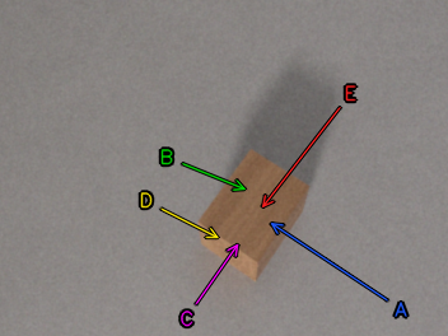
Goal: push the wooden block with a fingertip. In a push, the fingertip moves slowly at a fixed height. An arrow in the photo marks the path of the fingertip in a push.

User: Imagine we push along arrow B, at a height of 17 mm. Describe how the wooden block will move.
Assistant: It slides, and turns clockwise by about 35° (seen from above).
